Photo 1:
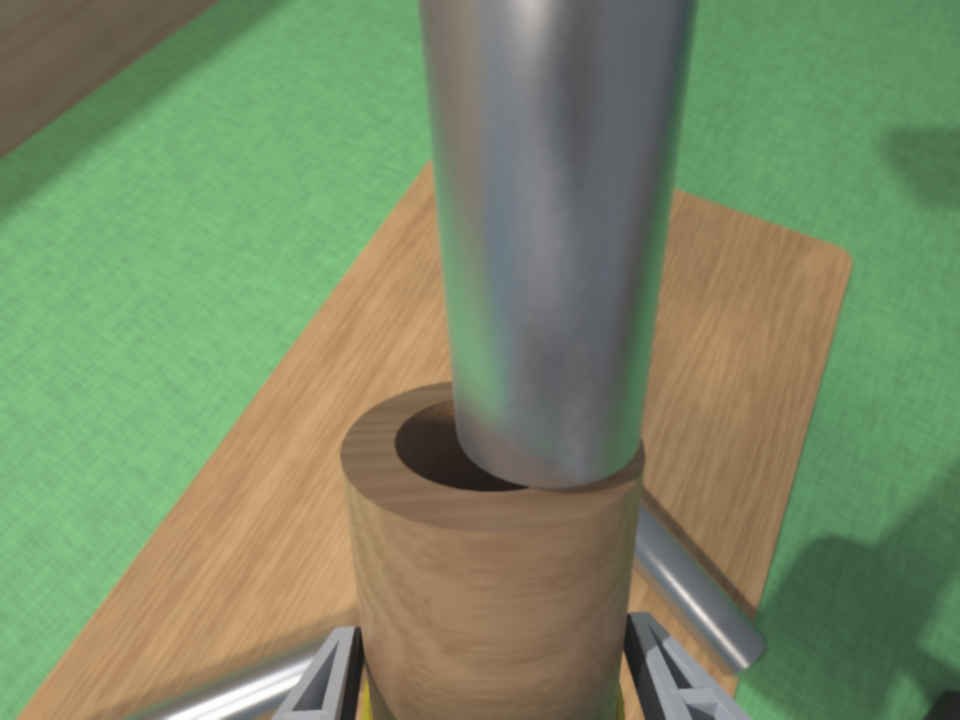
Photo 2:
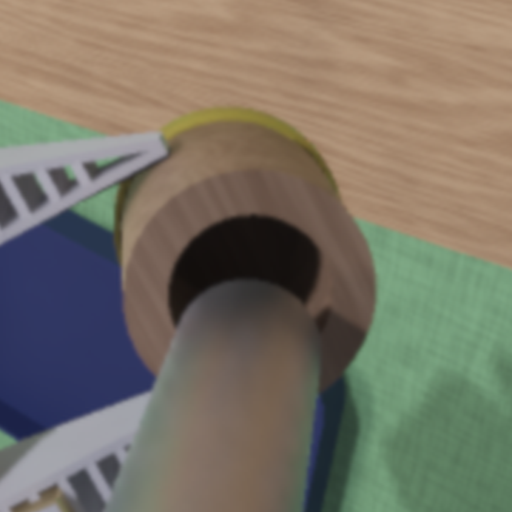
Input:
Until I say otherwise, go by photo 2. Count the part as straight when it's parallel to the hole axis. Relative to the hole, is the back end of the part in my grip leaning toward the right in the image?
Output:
No

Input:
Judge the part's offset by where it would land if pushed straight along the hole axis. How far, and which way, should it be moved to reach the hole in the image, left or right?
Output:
2.4 mm right

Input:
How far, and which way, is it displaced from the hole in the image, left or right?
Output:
2.4 mm left

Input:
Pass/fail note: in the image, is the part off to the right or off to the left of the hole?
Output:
Off to the left

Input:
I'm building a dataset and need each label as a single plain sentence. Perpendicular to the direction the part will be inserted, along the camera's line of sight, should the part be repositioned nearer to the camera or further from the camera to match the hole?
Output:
It should be repositioned nearer to the camera.

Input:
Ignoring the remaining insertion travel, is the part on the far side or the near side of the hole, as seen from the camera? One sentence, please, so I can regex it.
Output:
It is on the far side.
